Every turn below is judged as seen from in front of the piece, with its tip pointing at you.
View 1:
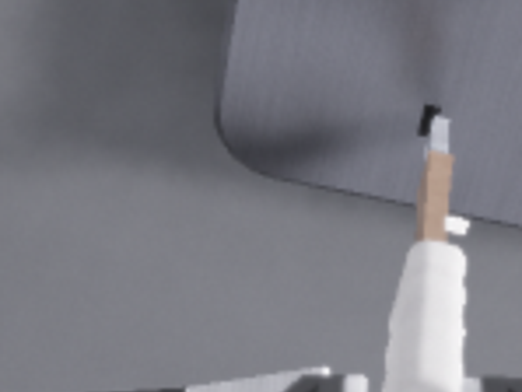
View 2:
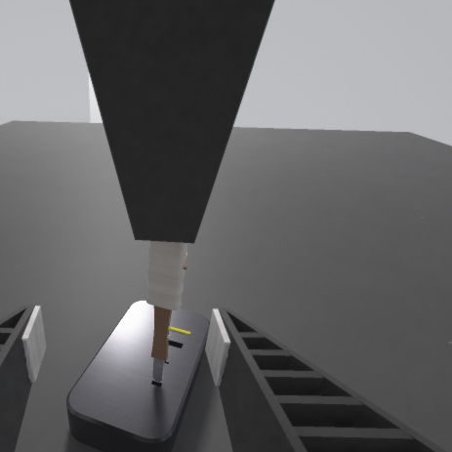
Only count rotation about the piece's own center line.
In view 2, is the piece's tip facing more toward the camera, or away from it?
away

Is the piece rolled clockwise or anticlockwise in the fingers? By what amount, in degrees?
anticlockwise, 13°
